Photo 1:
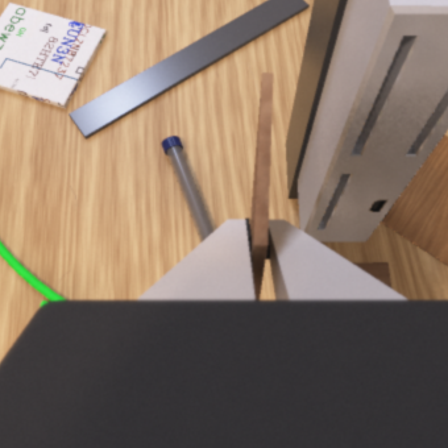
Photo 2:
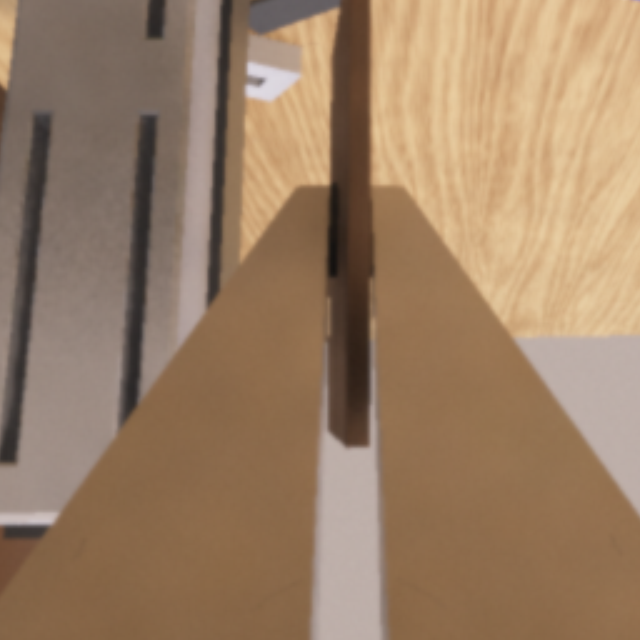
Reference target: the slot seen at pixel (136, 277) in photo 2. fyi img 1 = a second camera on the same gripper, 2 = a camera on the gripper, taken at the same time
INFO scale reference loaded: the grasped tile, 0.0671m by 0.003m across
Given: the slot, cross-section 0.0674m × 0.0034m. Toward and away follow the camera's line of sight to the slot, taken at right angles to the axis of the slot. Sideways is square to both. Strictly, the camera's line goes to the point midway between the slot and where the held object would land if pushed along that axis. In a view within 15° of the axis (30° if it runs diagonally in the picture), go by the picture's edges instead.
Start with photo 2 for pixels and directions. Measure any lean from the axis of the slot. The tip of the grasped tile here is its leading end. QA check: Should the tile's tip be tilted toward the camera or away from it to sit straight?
The tip should be tilted 9° toward the camera.

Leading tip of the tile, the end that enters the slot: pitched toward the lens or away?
Away

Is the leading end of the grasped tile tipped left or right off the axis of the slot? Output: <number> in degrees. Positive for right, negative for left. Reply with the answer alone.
0

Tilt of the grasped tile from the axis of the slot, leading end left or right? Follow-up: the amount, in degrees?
0 deg

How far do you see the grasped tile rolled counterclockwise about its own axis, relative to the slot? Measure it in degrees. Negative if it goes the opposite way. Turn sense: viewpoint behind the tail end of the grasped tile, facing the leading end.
0
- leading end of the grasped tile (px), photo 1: (260, 147)
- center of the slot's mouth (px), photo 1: (378, 106)
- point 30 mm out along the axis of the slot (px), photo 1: (390, 191)
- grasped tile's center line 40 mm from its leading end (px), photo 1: (255, 262)
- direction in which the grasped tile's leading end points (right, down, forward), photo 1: [0.07, -0.84, 0.54]
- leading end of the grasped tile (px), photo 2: (337, 238)
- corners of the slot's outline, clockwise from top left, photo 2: (139, 113), (156, 113), (133, 461), (113, 461)
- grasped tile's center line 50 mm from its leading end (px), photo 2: (359, 185)
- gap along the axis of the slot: 12.7 mm
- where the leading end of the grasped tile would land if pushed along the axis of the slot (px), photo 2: (338, 257)
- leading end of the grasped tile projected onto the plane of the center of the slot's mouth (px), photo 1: (259, 113)

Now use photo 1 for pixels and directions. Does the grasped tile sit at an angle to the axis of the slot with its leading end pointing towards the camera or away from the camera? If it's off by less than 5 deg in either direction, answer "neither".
away

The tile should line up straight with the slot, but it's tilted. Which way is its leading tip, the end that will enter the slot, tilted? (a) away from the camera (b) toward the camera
a
